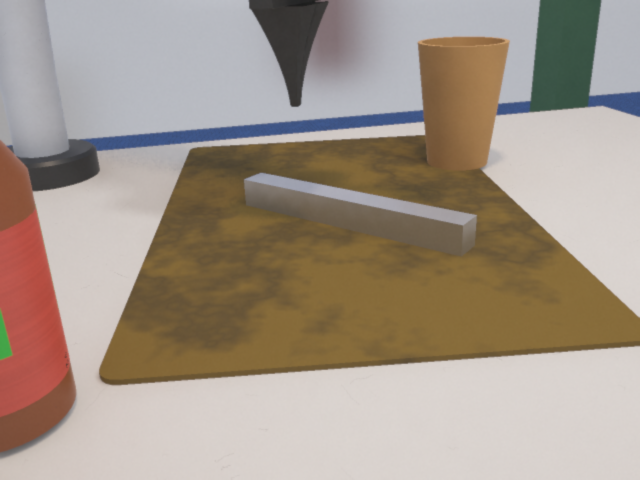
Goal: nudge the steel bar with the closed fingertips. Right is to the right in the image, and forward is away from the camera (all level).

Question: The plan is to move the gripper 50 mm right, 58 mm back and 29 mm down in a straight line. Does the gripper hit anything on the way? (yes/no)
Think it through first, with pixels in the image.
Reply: Path of the gripper's tip: [295, 106] to [375, 168]
Height above the table: 73 mm to 45 mm
Nothing is in the way.
Answer: no
